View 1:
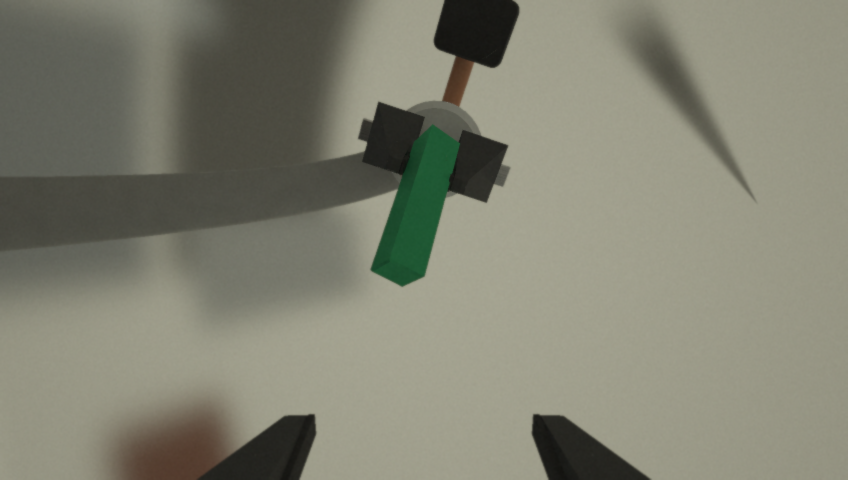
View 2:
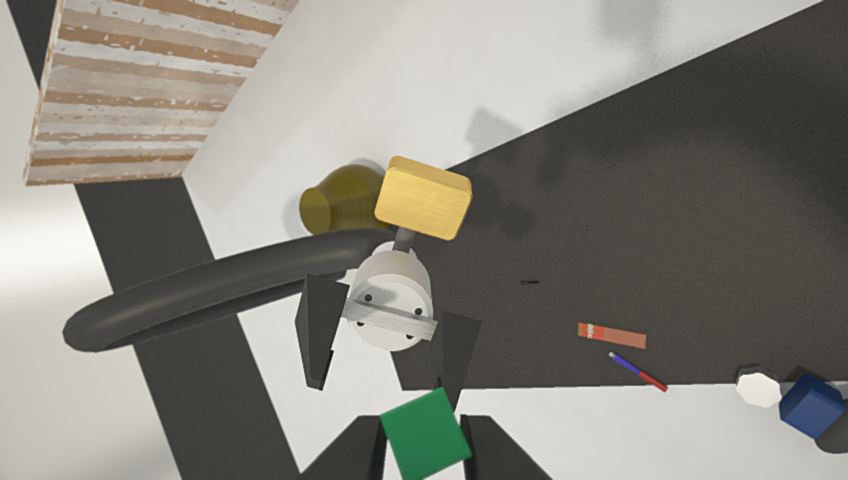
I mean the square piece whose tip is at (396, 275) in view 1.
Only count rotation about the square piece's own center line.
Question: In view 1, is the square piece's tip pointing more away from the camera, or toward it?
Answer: toward
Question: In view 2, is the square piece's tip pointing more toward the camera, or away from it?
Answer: away
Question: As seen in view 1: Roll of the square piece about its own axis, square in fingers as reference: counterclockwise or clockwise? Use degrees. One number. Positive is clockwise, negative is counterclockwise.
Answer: 23.1
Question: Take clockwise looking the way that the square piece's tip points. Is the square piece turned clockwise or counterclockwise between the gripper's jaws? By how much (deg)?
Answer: 23.1° counterclockwise
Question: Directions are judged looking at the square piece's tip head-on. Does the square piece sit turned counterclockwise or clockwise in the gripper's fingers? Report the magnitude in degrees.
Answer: 23.1° clockwise
